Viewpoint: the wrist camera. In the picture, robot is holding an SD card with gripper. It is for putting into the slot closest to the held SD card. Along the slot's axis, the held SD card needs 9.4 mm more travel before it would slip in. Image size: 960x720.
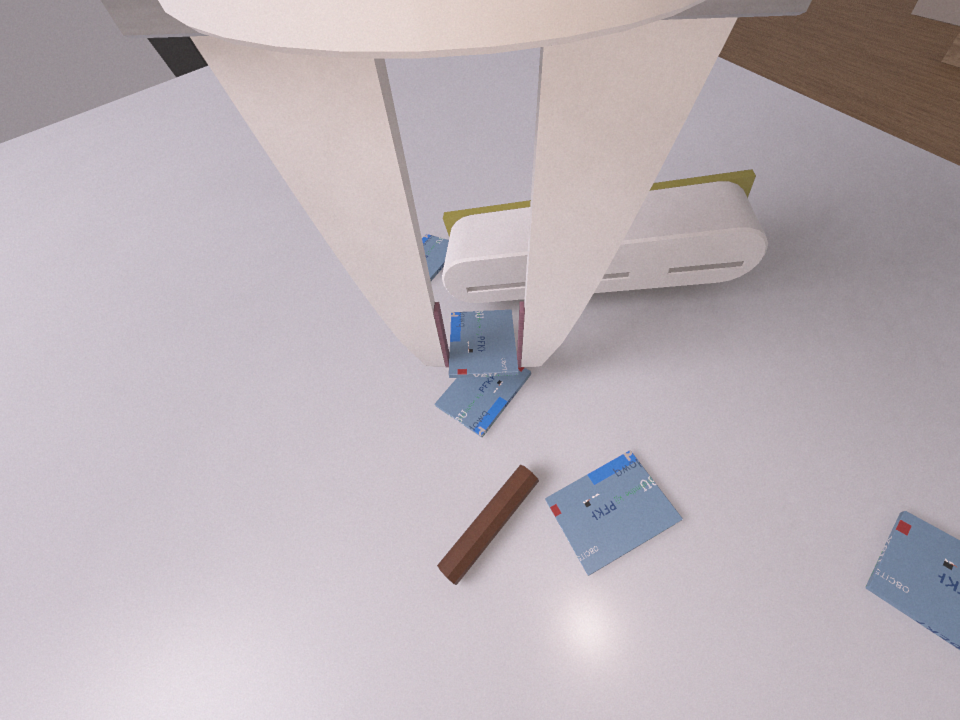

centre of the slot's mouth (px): [497, 287]
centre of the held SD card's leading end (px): [481, 312]
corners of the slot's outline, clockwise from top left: [467, 288], [526, 282], [527, 286], [468, 292]
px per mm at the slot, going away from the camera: 1.8
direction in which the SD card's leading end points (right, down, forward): [-0.03, -0.75, 0.66]
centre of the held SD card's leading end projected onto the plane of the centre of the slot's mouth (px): [483, 295]
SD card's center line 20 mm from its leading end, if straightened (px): [476, 353]
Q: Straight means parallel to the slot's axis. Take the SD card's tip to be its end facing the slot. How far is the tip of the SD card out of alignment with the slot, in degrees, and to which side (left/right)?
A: 6 degrees, left
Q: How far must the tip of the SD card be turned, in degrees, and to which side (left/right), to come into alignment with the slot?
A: 6 degrees, right
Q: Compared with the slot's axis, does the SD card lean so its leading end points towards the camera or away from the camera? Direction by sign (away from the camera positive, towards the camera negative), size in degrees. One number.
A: 8
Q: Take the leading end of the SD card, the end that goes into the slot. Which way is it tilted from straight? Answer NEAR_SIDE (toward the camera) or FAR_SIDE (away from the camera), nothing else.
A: FAR_SIDE
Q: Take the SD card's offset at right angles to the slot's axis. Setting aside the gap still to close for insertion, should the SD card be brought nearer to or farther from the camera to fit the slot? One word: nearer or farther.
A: nearer
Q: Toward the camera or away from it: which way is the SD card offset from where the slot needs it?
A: Away
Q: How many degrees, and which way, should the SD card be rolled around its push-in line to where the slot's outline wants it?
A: 10° counterclockwise.
